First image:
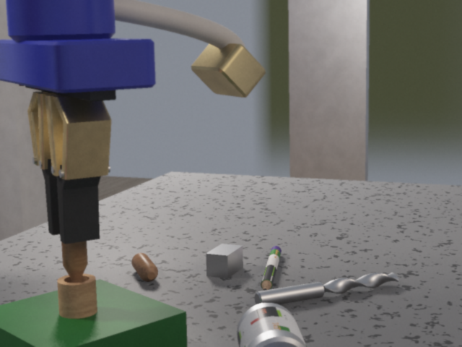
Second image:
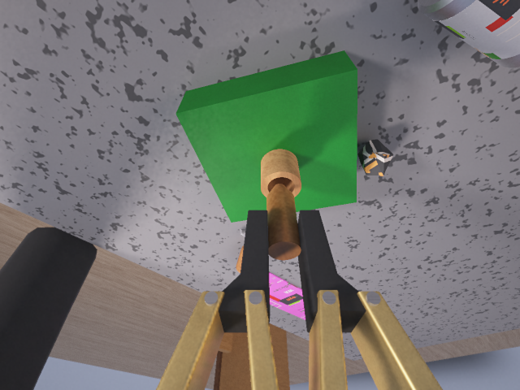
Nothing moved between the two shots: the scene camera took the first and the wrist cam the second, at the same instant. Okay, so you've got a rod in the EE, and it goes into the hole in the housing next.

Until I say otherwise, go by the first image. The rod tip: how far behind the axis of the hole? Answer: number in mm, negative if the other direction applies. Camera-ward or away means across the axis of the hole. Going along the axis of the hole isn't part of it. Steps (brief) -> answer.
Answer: The first image: tip at [76, 278], hole at [76, 279]
The second image: tip at [279, 187], hole at [281, 187]
Let g be the gap along the axis, d the offset away from the first image's camera, and s the offset to the right in the first image
s ≈ -0.2 mm
In the first image it looks 0.4 mm out along the axis: 0.96 g + 0.29 d = 0.4
In the second image it looks -0.9 mm across the axis (right is positive): -0.92 d + 0.4 s = -0.9
Solving: g = 0.1 mm, d = 0.9 mm
Final answer: 0.9
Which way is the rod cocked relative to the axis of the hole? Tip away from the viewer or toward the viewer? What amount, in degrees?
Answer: 0 deg
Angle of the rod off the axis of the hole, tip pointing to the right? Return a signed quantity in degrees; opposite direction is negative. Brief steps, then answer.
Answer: Tip at [76, 278]
20 mm back along its center line: [74, 246]
If it were straight, that would be at [74, 246]
The difference has a component of 0.0 px to the left
At about 1.7 px/mm, that's 0.0 / 1.7 = 0.0 mm
Its rear end leans asin(0.0 / 20) = 0° that way
Final answer: 0
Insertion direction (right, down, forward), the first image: [0.02, 0.98, 0.18]
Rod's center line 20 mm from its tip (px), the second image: [281, 214]
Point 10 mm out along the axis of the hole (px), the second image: [282, 200]
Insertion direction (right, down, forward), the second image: [0.00, -0.70, 0.71]
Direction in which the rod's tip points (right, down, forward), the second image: [0.00, -0.70, 0.71]
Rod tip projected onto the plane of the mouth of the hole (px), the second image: [279, 187]
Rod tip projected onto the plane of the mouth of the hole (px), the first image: [76, 278]
